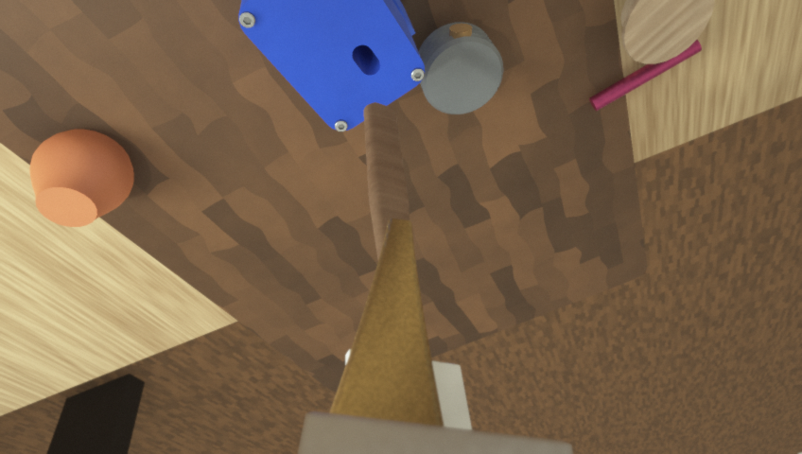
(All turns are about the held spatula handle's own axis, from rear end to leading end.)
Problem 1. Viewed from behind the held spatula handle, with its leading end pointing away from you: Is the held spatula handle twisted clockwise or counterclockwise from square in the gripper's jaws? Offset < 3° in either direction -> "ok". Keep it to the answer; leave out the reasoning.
clockwise

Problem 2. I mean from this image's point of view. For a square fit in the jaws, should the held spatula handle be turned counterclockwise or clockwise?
counterclockwise

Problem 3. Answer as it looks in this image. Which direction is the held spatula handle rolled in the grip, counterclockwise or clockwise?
clockwise
